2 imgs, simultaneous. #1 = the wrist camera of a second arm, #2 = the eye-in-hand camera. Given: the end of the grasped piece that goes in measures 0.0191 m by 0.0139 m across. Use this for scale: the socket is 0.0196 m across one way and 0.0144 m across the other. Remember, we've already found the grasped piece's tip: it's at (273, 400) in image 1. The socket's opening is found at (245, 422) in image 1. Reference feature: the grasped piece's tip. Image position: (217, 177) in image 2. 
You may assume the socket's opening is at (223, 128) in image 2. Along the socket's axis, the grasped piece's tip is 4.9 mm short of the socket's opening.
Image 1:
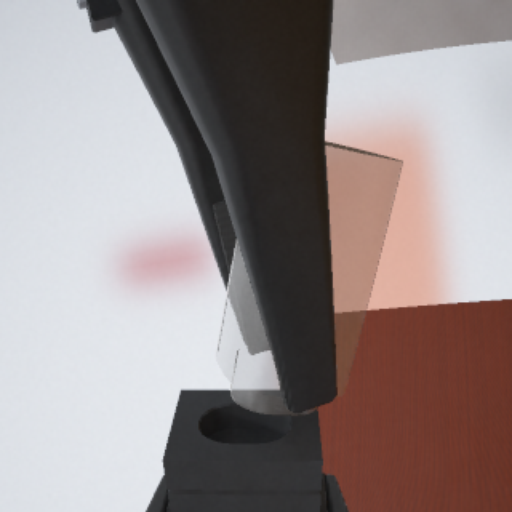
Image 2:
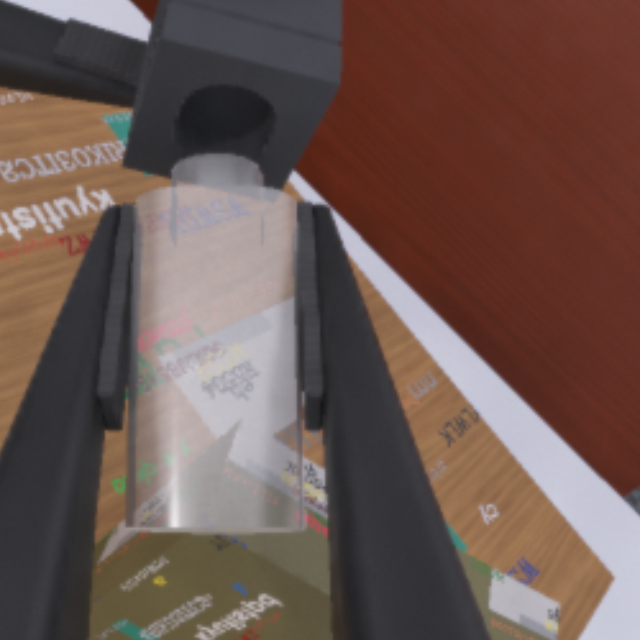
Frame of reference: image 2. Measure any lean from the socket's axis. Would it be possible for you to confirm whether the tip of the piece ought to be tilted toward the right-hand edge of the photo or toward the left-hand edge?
It ought to be tilted toward the right-hand edge.
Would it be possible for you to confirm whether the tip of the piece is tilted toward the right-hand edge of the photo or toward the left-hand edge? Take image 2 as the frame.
It is tilted toward the left-hand edge.
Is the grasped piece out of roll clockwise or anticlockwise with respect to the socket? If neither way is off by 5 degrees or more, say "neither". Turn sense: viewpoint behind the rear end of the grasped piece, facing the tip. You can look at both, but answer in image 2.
Anticlockwise
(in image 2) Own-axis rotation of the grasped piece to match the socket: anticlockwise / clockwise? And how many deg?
Clockwise, 17 degrees
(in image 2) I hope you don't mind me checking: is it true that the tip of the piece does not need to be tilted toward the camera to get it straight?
Yes
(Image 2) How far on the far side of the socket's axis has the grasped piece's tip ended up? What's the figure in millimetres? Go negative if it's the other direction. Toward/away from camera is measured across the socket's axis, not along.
6.2
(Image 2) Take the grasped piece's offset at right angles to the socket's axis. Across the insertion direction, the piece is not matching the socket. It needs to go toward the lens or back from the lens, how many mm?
Toward the lens, 6.2 mm.
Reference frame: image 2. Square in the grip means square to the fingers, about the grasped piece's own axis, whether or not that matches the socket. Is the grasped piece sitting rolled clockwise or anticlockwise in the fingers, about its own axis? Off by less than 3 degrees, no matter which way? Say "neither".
neither
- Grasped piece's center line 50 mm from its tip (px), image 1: (325, 162)
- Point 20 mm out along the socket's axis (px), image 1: (242, 338)
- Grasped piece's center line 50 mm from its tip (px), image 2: (216, 505)
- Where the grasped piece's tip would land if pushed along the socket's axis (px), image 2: (220, 153)
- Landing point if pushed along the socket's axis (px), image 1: (273, 419)
